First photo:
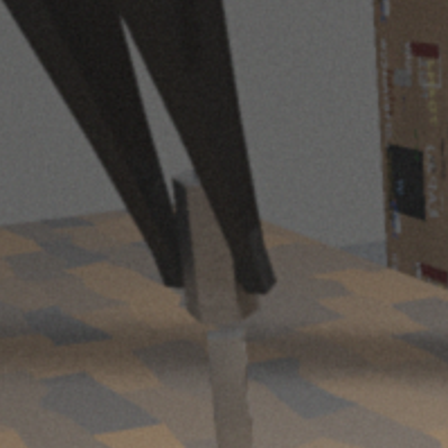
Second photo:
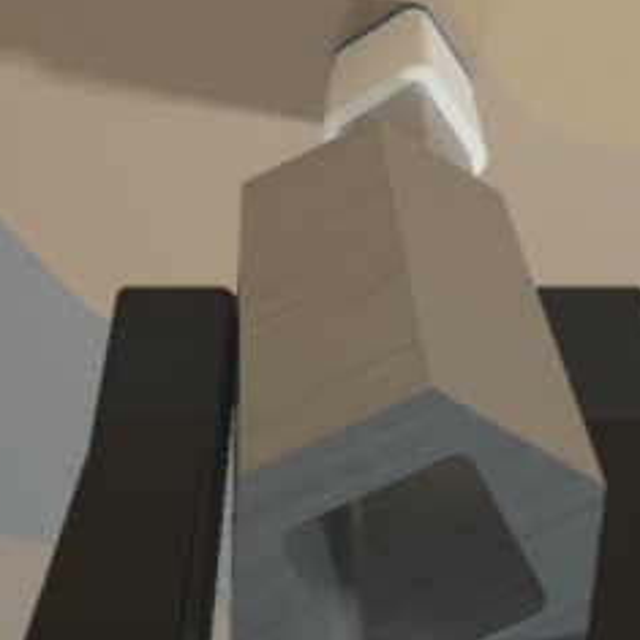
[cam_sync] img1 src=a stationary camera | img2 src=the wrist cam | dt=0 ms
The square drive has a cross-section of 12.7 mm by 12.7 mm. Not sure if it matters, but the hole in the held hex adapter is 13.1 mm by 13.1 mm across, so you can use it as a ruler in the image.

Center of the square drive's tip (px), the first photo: [225, 333]
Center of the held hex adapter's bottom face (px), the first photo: [223, 311]
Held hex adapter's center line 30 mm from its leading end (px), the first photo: [215, 229]
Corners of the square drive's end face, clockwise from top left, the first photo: [207, 330], [243, 327], [243, 336], [206, 339]
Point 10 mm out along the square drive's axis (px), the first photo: [222, 305]
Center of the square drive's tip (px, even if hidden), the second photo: [408, 295]
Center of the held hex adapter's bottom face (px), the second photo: [367, 255]
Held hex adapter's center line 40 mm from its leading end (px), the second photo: [403, 495]
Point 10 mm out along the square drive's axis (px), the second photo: [409, 330]
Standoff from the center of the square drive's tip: 6 mm
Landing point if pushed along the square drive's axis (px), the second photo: [368, 236]
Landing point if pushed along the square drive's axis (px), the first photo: [225, 328]
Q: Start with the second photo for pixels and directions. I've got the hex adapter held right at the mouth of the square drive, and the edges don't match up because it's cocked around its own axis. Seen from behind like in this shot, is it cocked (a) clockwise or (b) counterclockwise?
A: a
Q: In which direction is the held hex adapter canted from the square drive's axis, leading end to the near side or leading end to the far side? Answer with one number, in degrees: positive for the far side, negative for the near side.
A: -7
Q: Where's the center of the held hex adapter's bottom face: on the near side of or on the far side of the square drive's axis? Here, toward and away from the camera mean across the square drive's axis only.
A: Near side
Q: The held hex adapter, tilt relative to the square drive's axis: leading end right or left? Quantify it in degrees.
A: Left, 4 degrees
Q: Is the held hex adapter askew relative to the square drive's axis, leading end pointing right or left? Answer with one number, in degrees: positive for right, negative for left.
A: -4
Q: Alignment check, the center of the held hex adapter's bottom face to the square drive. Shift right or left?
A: Right
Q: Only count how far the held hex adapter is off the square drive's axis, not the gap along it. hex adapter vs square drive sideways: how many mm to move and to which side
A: 4 mm, right
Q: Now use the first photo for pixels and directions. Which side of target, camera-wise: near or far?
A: Far.
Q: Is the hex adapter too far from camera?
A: Yes
